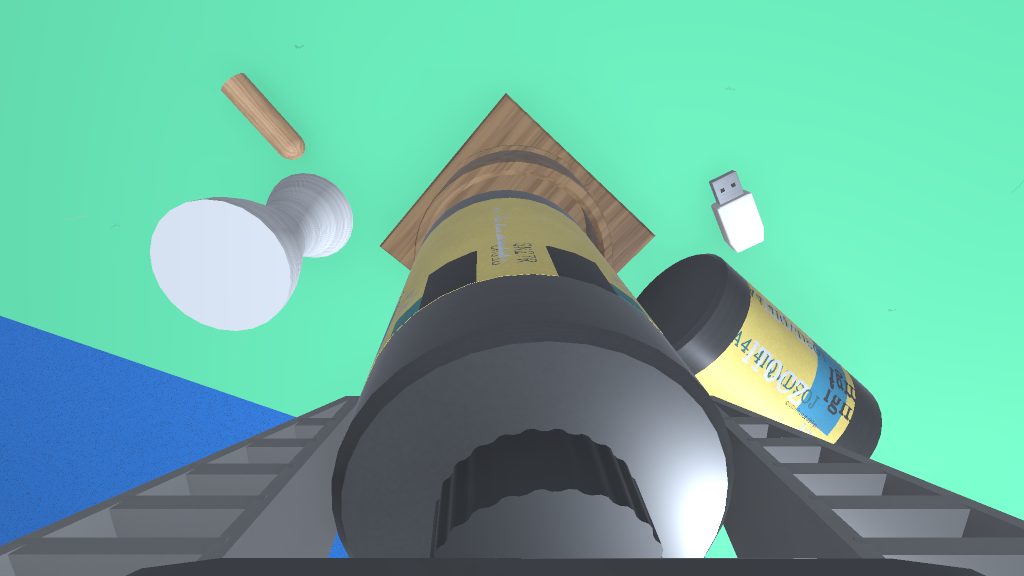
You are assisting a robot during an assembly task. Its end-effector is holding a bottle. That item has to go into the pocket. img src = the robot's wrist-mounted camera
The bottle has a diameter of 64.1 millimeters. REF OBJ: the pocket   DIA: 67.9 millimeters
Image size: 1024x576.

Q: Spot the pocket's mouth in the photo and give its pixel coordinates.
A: (513,262)

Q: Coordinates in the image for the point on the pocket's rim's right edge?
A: (599,265)

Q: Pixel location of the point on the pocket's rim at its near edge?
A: (516,175)

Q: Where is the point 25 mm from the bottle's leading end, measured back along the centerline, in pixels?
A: (509,305)

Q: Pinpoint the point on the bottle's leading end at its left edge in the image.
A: (421,277)

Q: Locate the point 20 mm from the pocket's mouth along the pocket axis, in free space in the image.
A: (513,279)

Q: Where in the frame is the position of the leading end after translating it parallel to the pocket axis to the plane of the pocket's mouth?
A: (506,262)

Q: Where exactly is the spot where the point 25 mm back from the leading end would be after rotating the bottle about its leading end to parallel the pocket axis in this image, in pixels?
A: (503,305)

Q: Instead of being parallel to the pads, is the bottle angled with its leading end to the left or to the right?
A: Left

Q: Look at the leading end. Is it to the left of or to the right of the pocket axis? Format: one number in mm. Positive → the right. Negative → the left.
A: -2.9

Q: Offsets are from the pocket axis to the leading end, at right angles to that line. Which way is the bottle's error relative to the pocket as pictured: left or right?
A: Left

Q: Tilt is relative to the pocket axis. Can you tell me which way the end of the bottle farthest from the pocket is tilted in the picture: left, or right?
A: Right

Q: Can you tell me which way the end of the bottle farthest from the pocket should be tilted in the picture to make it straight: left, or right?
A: Left
